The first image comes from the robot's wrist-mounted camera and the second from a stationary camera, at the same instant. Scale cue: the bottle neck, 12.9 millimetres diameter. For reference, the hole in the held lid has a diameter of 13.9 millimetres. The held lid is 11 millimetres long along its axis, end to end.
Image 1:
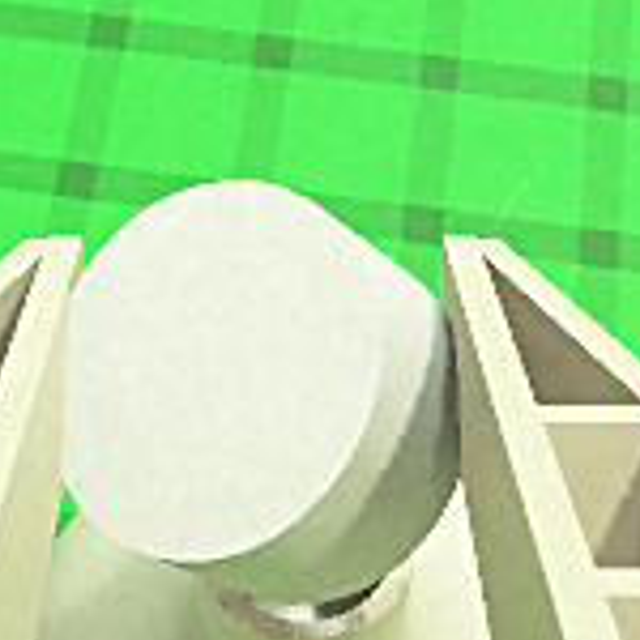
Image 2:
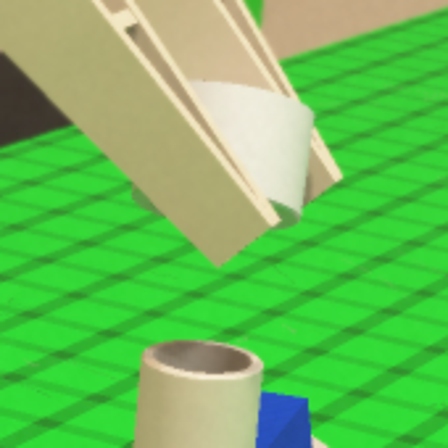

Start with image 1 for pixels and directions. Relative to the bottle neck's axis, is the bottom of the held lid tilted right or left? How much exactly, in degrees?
right, 26 degrees
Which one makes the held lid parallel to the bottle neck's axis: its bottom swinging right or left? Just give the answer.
left
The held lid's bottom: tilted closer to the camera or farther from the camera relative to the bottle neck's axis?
farther
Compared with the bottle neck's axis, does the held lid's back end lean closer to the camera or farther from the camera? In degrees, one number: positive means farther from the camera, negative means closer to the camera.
-8
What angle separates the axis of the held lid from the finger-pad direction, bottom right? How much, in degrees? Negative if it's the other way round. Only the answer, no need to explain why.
27
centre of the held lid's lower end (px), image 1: [312, 421]
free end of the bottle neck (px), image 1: [305, 526]
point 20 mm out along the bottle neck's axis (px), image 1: [312, 391]
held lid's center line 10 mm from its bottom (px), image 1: [221, 370]
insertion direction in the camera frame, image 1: [0.00, 0.61, 0.79]
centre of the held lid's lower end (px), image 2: [215, 210]
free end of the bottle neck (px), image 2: [202, 357]
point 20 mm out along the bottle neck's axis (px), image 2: [219, 174]
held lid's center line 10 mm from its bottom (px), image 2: [228, 118]
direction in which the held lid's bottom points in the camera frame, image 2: [-0.13, 0.95, -0.28]
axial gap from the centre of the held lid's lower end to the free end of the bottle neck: 16.2 mm
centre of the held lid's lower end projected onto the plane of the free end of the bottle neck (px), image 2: [201, 358]
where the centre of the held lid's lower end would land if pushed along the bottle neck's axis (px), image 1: [306, 527]
